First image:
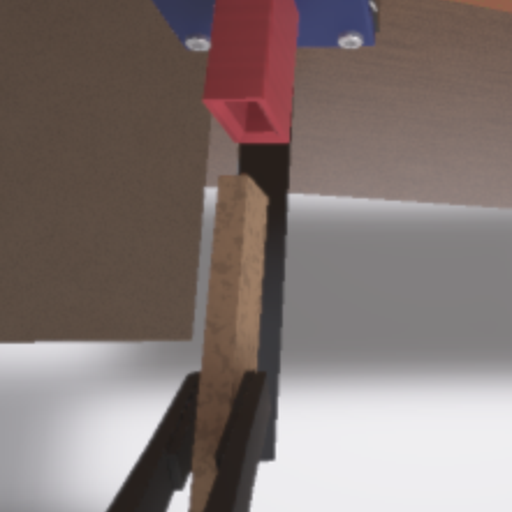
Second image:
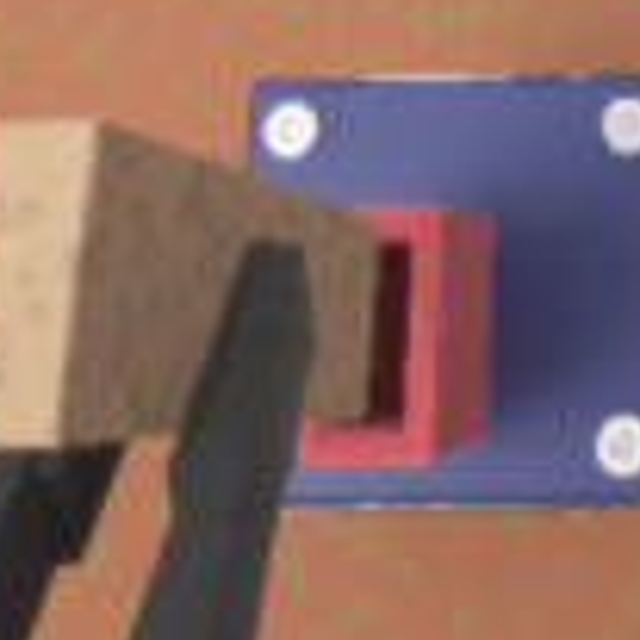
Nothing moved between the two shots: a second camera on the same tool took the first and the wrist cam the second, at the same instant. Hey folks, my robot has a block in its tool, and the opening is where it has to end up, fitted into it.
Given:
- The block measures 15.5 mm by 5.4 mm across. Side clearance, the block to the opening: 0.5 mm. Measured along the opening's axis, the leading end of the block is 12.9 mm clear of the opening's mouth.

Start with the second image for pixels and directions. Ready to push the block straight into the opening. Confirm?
No. Swing the block's rear end 2° down in the image, pivoting on its tip. Move the block 1.6 mm down in the image. Then push it straight in.

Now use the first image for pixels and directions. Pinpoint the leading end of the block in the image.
(244, 186)

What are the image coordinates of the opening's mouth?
(248, 122)

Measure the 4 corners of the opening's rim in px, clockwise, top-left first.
(220, 105), (253, 104), (274, 138), (244, 138)

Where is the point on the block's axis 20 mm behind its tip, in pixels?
(236, 290)

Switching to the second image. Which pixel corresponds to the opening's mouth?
(371, 334)

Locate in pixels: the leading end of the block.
(341, 317)

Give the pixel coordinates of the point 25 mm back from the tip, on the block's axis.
(259, 306)

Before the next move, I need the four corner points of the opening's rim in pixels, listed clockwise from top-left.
(342, 238), (411, 237), (401, 432), (330, 433)

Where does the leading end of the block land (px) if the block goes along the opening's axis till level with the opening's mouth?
(373, 315)

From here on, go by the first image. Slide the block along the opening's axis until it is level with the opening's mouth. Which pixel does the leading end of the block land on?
(250, 125)

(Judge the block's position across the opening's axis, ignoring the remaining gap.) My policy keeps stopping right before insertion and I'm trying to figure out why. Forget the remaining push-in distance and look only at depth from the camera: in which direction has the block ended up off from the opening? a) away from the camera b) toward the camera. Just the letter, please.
a

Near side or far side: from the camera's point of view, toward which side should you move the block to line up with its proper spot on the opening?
Near side
